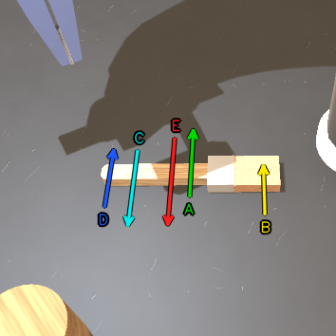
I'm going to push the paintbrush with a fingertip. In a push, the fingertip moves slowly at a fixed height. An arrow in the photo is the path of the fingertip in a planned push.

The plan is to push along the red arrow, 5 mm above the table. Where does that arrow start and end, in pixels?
From (174, 138) to (167, 224)

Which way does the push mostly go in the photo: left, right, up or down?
down

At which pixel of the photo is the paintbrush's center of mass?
(203, 174)

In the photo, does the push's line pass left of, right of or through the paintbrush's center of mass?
Left of it

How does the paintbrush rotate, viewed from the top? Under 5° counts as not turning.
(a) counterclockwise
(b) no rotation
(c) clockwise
a
